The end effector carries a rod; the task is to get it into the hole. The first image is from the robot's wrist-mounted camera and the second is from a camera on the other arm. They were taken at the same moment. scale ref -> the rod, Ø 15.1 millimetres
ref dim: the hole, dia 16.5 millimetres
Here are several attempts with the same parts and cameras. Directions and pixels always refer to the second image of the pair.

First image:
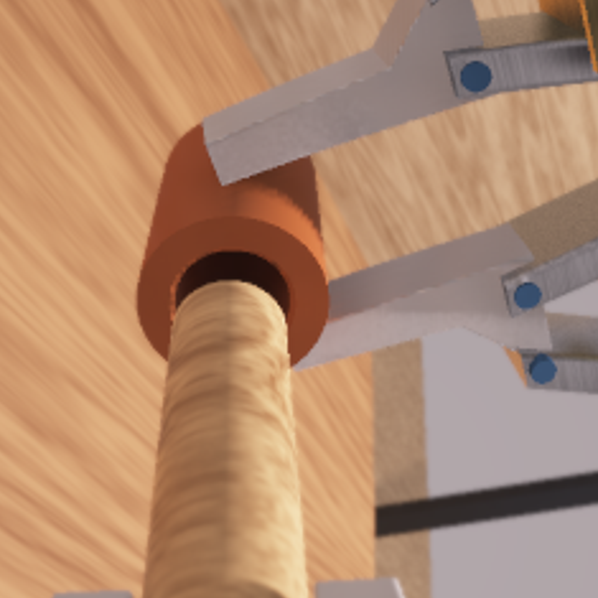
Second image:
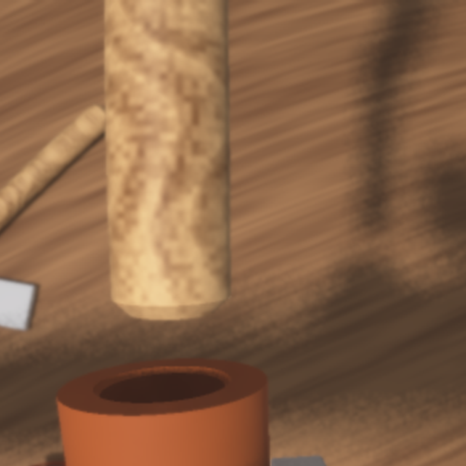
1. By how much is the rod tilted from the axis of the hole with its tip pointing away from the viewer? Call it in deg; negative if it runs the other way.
+2
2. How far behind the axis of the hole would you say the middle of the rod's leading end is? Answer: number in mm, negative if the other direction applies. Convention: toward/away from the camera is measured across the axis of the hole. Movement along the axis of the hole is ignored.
-1
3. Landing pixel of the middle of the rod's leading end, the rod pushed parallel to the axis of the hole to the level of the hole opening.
x=176, y=382

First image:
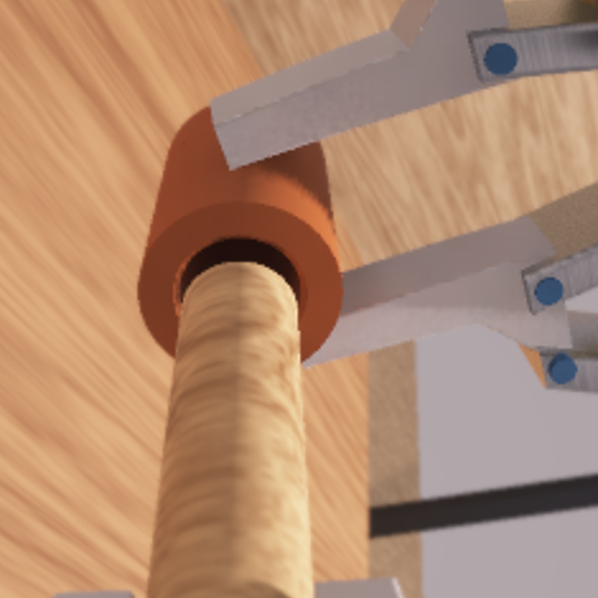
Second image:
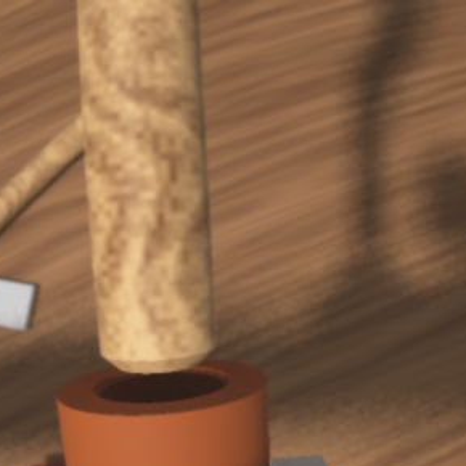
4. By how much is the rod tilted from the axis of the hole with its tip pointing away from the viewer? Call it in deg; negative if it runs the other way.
0
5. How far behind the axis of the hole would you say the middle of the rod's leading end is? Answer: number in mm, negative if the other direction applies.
0
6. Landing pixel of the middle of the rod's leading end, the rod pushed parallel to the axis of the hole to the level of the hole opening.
x=161, y=382

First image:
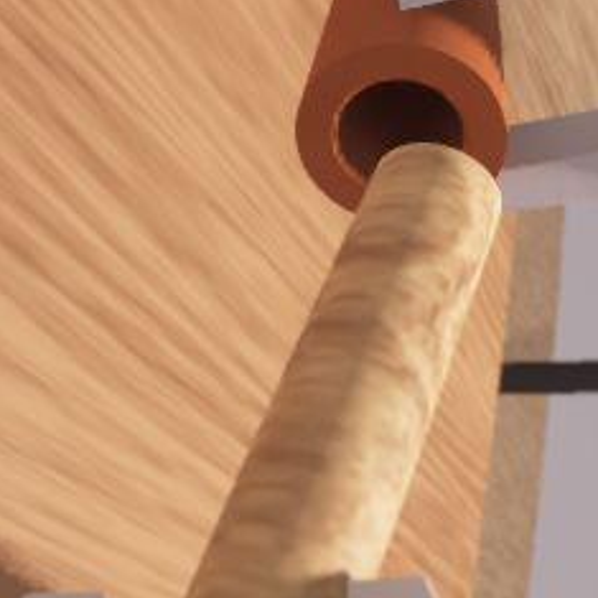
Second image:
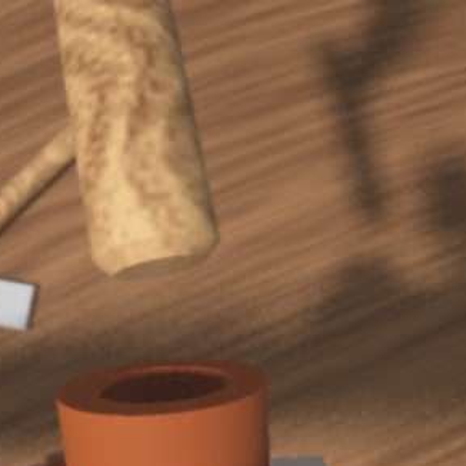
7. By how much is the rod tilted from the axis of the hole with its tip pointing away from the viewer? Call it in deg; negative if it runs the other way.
-16
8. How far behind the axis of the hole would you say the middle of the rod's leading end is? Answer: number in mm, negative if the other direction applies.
-6
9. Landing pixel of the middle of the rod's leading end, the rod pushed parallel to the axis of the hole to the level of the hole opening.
x=169, y=395

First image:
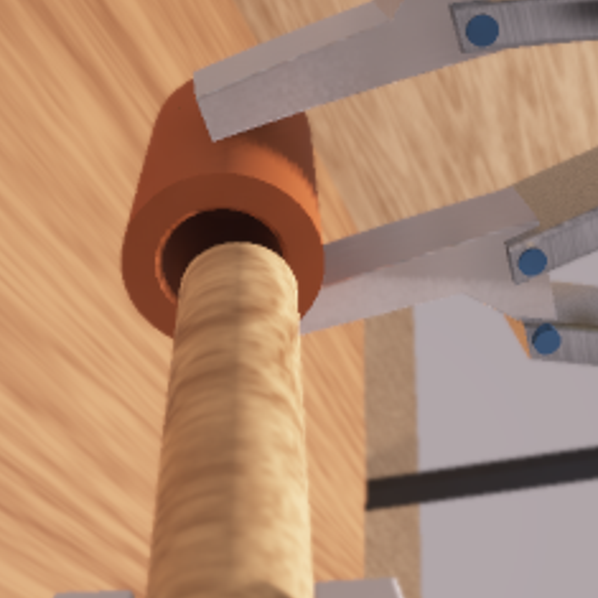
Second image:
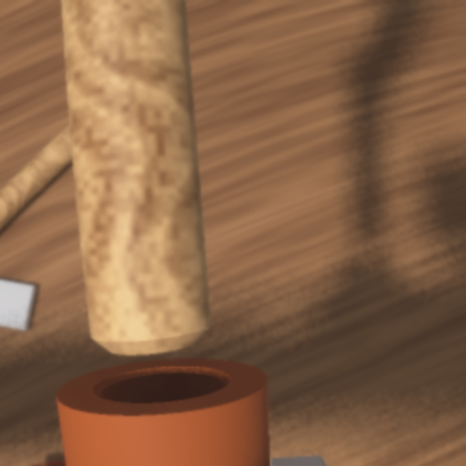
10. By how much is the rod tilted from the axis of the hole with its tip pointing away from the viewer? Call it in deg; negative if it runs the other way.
-1
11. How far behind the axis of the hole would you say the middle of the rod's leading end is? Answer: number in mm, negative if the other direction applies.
-2
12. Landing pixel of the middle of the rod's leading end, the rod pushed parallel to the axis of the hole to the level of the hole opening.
x=156, y=387

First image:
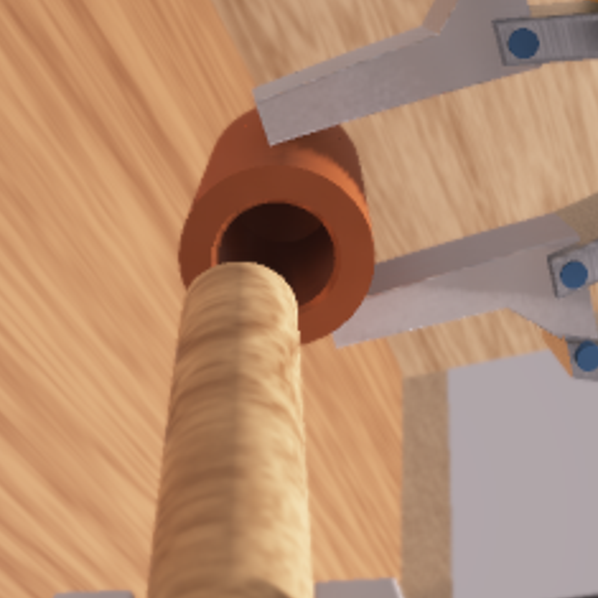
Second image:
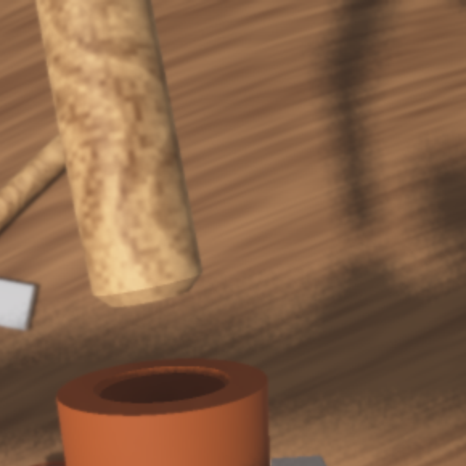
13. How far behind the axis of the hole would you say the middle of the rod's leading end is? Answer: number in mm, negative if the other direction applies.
+5
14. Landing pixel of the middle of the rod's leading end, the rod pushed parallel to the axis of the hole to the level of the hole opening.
x=156, y=373
